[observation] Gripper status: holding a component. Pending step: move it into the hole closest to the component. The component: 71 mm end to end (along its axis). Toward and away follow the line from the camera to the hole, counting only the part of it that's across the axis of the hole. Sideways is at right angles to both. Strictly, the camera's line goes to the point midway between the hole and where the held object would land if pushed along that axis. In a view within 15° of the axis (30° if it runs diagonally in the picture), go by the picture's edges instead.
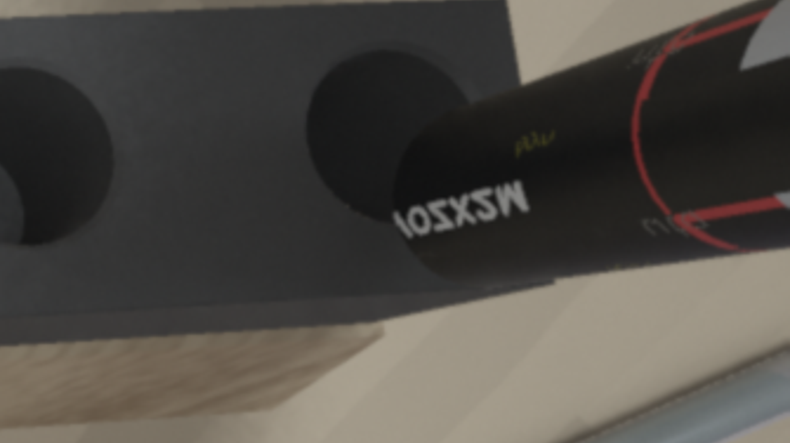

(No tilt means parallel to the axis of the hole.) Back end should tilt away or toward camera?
away
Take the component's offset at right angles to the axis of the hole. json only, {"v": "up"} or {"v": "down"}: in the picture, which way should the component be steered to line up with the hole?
{"v": "up"}
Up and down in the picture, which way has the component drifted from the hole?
Down
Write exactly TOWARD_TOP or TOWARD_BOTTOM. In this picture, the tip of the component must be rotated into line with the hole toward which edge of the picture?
TOWARD_BOTTOM
